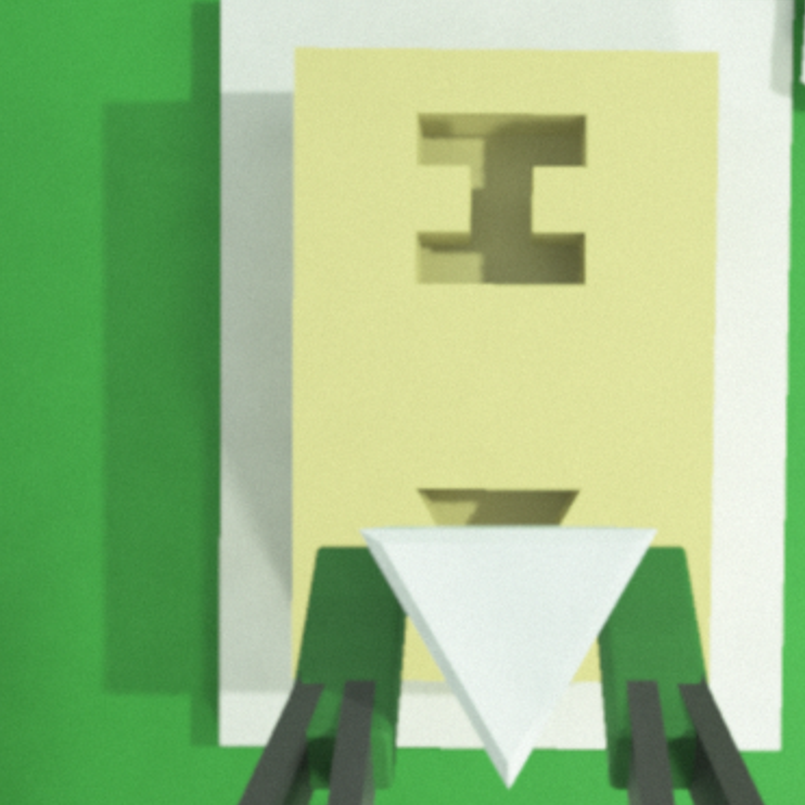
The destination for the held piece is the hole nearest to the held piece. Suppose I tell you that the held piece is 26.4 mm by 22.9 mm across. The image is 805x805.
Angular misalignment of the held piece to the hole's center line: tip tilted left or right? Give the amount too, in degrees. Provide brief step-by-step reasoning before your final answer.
Tip at (497, 588)
50 mm back along its center line: (507, 614)
If it were straight, that would be at (495, 645)
The difference has a component of 12.1 px right
At about 11.18 px/mm, that's 12.1 / 11.18 = 1.1 mm
Its back end leans asin(1.1 / 50) = 1° that way, so its tip points left
Final answer: left, 1°
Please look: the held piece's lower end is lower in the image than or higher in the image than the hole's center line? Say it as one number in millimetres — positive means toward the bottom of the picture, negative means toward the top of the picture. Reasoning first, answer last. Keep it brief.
Tip at (497, 588), hole at (497, 536)
Gap along the axis ≈ 69.6 mm
Pushed straight in, it lands at (498, 546)
Its miss has a component of 9.7 px toward the bottom of the picture
Scale that way ≈ 6.01 px/mm
Offset = 9.7 / 6.01 = 1.6 mm
Final answer: 1.6
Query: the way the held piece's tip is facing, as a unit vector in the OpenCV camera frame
[-0.02, 0.01, 1.00]
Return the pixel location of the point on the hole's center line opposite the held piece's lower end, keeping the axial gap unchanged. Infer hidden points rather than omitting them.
(496, 575)
